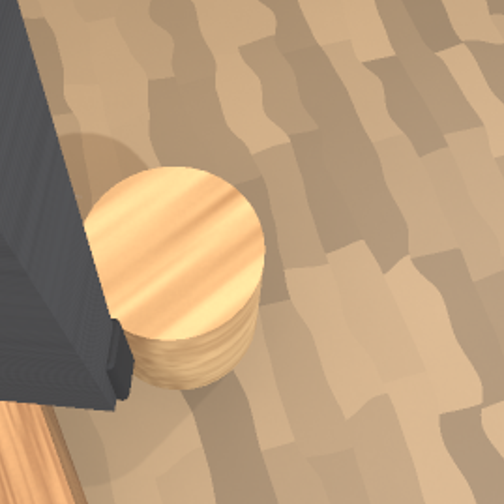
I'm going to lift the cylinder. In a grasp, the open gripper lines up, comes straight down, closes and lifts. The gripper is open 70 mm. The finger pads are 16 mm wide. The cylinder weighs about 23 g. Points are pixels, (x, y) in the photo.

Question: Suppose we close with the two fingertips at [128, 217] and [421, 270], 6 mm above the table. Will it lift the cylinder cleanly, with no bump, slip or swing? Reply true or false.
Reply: false
